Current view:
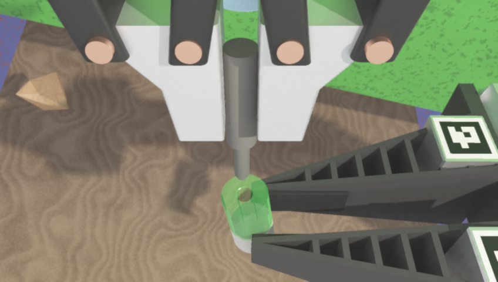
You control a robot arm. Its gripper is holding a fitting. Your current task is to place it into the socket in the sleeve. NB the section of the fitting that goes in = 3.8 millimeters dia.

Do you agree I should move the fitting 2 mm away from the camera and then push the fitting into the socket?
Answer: Not yet. That move goes the wrong way. Tilt the fitting's rear end 8° left and 5° toward the camera, pivoting on its tip. Move the fitting 2 mm toward the camera. Then push it straight in.

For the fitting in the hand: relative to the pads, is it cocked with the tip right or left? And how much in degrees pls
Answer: 0°

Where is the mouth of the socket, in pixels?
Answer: (244,194)

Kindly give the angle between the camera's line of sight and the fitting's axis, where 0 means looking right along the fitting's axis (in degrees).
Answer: 40°

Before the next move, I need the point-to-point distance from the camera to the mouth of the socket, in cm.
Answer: 11.9 cm

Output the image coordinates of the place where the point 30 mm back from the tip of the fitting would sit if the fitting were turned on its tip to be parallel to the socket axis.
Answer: (223,96)

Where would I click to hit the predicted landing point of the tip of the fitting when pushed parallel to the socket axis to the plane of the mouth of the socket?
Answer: (244,187)
